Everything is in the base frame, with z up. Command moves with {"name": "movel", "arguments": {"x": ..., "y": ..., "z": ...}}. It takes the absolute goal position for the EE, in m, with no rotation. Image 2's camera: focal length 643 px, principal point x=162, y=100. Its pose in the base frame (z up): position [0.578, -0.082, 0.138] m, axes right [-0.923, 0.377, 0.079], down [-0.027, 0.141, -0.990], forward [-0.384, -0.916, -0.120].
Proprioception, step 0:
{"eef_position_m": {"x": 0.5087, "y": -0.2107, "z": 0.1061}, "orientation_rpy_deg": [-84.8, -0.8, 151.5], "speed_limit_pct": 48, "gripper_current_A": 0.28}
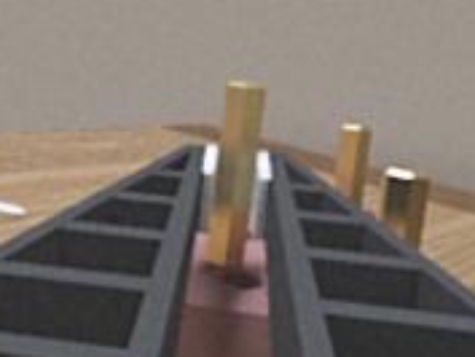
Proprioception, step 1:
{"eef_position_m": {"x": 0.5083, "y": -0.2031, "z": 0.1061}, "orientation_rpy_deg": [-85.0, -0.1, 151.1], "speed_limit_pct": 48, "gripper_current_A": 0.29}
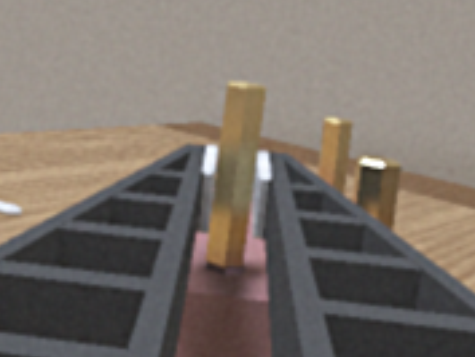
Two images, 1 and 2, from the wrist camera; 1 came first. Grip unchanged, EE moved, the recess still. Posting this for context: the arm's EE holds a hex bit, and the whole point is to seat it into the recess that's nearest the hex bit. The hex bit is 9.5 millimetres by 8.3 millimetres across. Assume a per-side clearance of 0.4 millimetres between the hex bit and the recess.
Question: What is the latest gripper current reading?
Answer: 0.29 A
